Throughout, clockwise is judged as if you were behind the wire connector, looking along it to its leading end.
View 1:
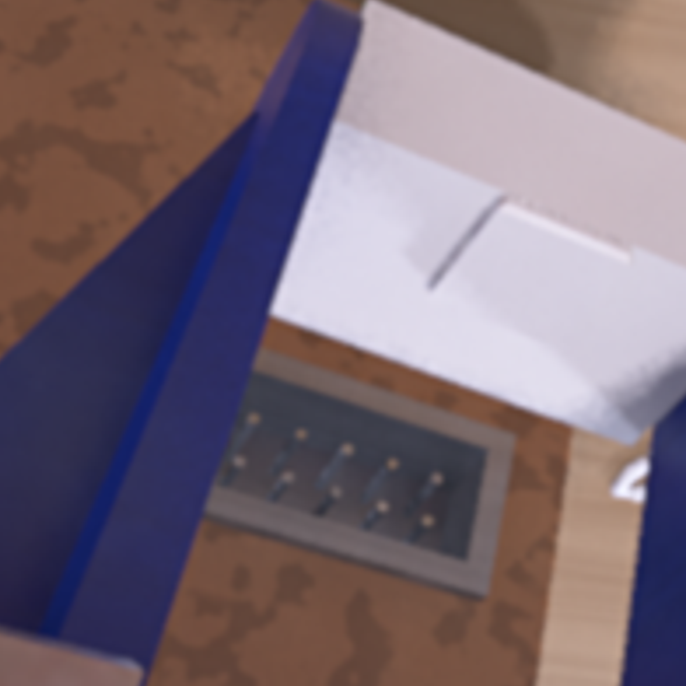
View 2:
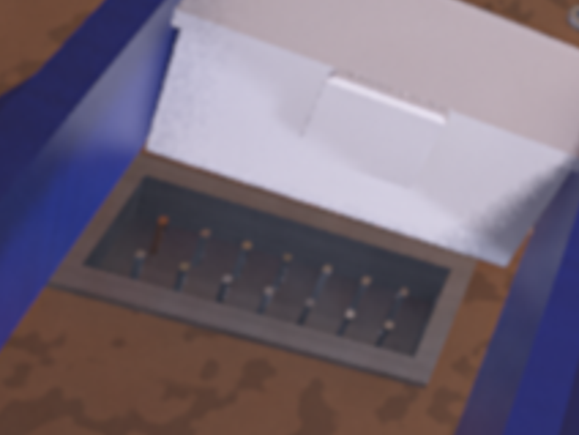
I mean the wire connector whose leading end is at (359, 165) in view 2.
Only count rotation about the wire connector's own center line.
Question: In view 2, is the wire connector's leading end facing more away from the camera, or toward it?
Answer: Away
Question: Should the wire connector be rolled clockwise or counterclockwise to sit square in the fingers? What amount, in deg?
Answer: 0°
